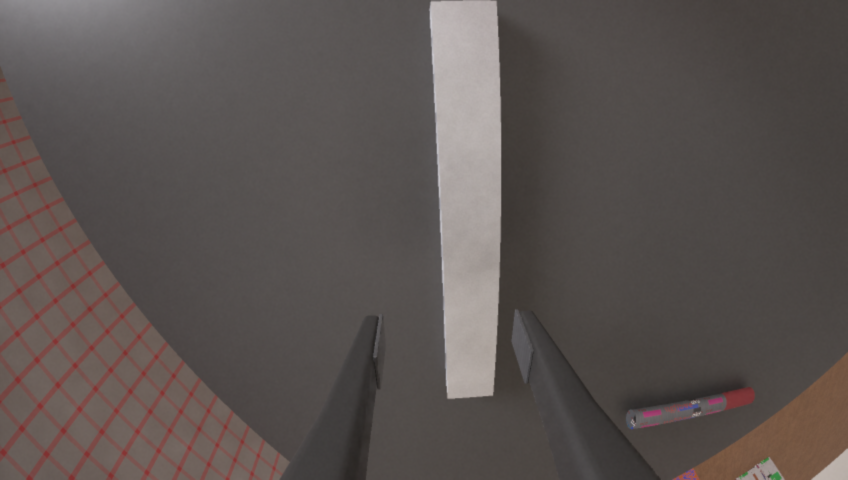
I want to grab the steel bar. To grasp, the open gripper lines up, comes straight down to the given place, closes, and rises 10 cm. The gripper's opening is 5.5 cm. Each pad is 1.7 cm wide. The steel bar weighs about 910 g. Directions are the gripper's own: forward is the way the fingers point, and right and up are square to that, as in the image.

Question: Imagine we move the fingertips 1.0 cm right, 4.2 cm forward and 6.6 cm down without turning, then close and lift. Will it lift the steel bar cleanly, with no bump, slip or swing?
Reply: No

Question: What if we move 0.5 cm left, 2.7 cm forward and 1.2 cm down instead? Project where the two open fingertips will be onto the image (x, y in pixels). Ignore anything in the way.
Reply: (379, 317) and (489, 314)

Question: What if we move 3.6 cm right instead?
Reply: (469, 327) and (589, 320)
